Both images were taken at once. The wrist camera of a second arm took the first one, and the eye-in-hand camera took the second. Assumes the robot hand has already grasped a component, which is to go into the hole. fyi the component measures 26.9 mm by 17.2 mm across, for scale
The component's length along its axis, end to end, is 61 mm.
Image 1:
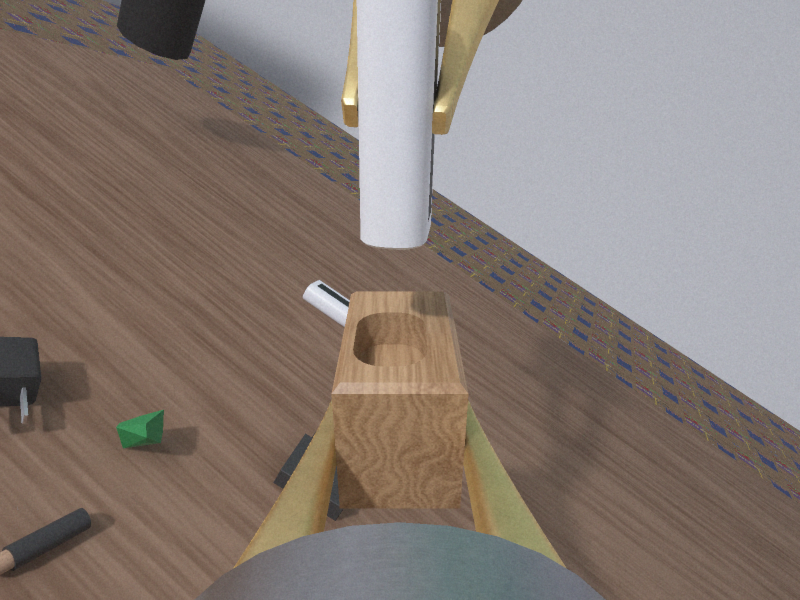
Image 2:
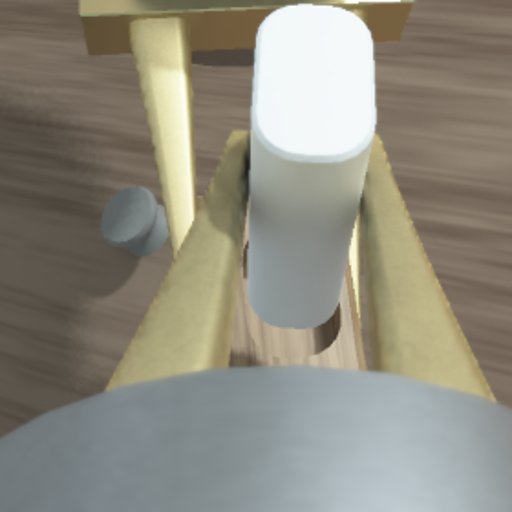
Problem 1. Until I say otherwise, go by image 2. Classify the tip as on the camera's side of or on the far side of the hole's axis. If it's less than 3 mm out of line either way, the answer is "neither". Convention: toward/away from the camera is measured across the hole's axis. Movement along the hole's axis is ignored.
Camera's side
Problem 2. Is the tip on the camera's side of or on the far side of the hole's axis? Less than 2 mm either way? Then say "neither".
Camera's side
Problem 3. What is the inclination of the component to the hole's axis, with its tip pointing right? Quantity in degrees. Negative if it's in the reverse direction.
1
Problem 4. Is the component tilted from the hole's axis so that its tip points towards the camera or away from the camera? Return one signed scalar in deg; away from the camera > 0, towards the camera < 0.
0
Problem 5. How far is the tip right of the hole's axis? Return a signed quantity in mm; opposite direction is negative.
0
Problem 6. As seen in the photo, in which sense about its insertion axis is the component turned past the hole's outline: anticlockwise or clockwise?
clockwise
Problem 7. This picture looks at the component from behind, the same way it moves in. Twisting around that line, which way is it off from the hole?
Clockwise.
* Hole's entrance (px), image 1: (390, 336)
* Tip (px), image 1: (397, 232)
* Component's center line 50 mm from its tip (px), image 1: (400, 23)
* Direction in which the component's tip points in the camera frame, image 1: [-0.02, 0.90, 0.44]
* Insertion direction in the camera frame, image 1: [0.00, 0.90, 0.44]
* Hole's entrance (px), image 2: (291, 287)
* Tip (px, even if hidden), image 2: (294, 258)
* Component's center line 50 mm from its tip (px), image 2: (310, 115)
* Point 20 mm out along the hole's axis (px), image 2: (297, 246)
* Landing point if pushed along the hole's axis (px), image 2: (285, 317)
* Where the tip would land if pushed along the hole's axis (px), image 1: (397, 325)
